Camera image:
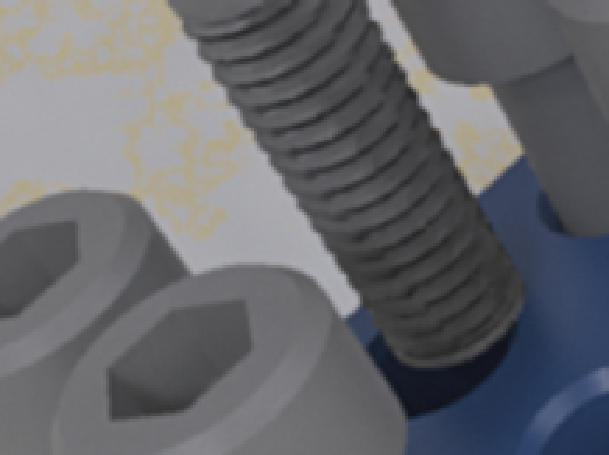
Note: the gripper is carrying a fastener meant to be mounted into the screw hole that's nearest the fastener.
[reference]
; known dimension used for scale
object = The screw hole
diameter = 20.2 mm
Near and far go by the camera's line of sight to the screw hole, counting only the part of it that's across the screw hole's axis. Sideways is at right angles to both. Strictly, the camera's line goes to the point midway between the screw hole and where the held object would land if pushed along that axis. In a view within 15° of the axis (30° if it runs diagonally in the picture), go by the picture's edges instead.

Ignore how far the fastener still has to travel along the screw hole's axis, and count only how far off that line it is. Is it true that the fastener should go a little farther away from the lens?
No

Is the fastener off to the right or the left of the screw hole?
It's off to the right.

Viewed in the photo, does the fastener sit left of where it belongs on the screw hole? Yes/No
No
